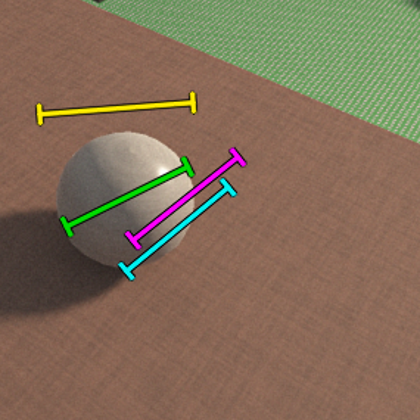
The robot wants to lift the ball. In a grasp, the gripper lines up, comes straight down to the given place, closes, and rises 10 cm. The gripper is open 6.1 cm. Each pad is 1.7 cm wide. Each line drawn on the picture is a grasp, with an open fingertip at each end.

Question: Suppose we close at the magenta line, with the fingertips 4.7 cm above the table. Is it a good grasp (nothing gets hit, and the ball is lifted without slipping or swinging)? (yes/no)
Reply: no
